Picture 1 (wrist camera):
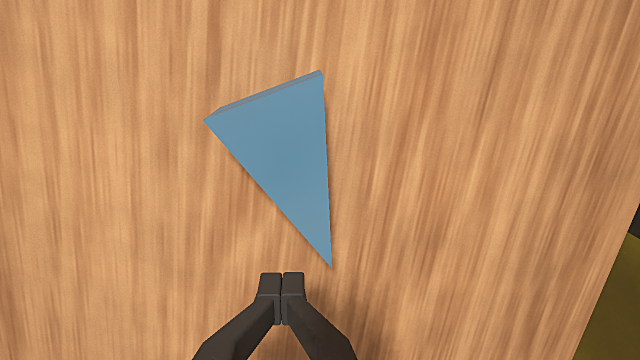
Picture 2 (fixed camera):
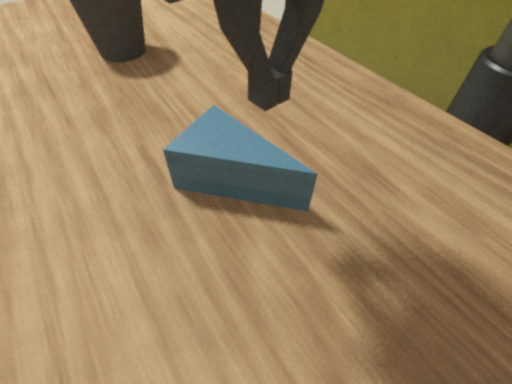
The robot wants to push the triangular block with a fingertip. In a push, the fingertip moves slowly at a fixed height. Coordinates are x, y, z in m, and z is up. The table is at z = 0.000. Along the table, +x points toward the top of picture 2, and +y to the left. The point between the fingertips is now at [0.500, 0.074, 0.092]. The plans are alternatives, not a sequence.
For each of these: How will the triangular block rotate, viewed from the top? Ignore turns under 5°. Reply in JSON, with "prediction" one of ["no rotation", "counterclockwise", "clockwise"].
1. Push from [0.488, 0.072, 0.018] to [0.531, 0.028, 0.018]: {"prediction": "counterclockwise"}
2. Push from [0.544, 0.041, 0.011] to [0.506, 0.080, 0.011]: {"prediction": "clockwise"}
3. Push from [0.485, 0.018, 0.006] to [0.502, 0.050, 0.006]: {"prediction": "no rotation"}
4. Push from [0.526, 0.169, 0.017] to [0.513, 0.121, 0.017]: {"prediction": "counterclockwise"}
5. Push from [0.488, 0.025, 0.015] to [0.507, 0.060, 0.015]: {"prediction": "no rotation"}
